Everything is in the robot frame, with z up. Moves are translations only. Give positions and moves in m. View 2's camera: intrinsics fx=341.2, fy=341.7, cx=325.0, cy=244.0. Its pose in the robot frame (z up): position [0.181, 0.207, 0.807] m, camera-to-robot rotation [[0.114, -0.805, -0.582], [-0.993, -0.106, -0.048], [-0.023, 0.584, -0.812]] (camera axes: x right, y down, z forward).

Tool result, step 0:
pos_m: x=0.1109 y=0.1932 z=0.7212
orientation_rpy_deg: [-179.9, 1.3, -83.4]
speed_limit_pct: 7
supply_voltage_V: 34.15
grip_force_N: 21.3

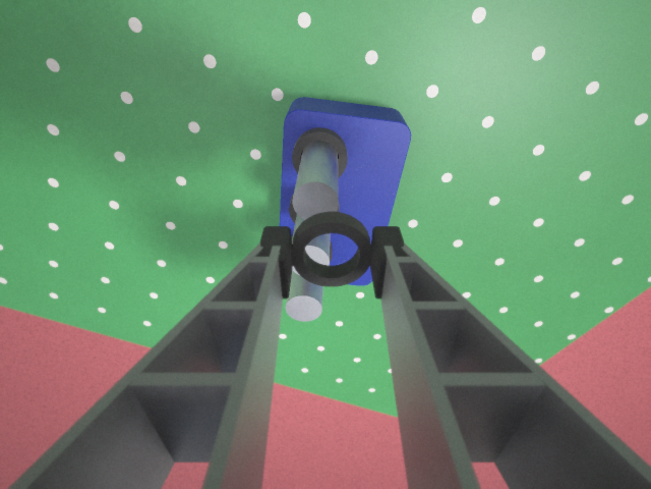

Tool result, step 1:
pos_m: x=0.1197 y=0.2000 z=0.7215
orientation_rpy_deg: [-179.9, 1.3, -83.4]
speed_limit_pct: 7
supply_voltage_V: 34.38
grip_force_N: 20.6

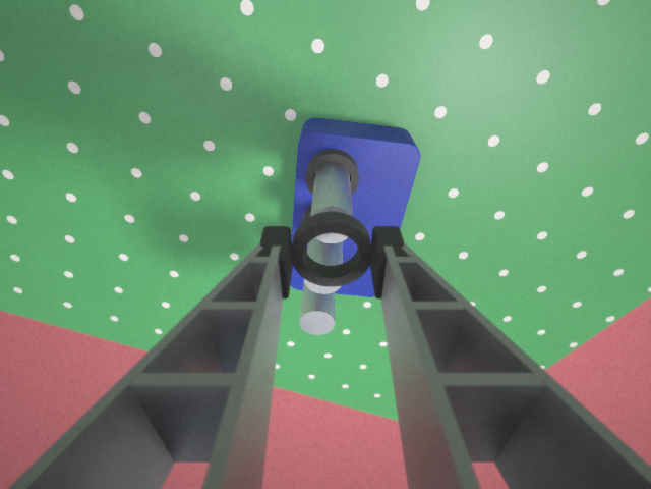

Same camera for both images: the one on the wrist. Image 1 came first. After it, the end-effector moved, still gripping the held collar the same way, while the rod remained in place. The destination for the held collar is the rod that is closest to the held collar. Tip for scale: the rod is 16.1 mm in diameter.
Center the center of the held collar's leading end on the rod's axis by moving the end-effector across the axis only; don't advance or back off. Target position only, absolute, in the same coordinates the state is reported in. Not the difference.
x=0.1154 y=0.1995 z=0.7215
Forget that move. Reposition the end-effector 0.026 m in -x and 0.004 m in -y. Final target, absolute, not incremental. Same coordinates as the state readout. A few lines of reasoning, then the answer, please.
Now at x=0.1197 y=0.2000 z=0.7215
Move by x=-0.0260 y=-0.0040 z=0.0000
x: 0.1197 - 0.0260 = 0.0937
y: 0.2000 - 0.0040 = 0.1960
z: 0.7215 + 0.0000 = 0.7215
Answer: x=0.0937 y=0.1960 z=0.7215
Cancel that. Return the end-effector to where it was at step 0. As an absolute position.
x=0.1109 y=0.1932 z=0.7212
